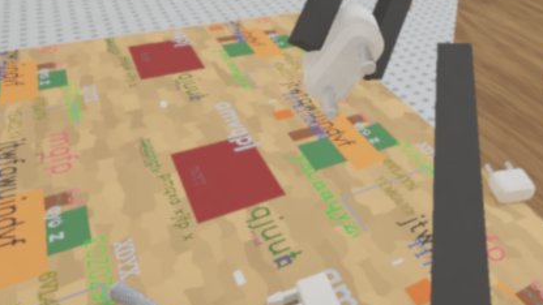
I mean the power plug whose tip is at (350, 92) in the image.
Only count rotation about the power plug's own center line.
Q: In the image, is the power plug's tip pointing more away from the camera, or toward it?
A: Toward

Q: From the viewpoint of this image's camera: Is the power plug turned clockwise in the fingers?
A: Yes
